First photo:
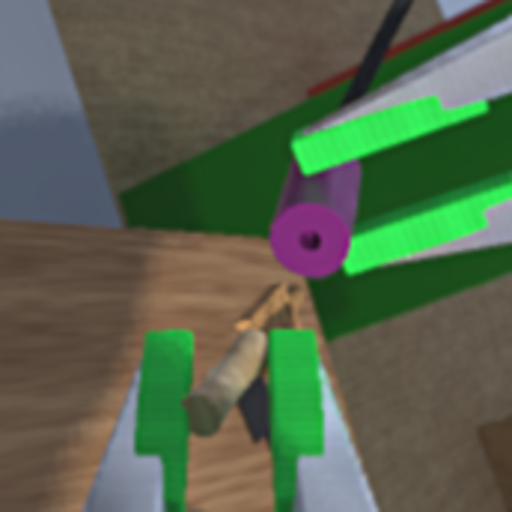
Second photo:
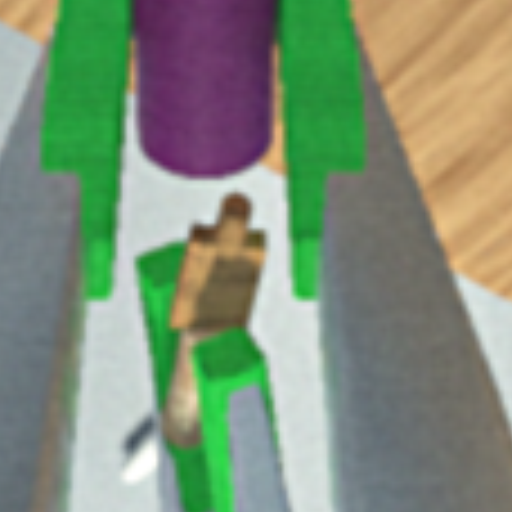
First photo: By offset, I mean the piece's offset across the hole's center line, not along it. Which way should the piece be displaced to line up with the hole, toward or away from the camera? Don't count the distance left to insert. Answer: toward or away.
toward
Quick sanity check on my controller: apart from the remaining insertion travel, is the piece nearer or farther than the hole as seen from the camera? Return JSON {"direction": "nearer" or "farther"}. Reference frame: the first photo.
{"direction": "farther"}
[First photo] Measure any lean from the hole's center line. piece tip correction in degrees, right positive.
-12.2
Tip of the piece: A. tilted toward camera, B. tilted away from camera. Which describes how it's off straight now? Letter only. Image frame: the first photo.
B
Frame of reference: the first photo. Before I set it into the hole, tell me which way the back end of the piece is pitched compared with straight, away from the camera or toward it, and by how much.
Toward the camera by 2.2°
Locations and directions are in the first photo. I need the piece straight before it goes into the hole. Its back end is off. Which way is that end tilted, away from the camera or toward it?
Toward the camera.
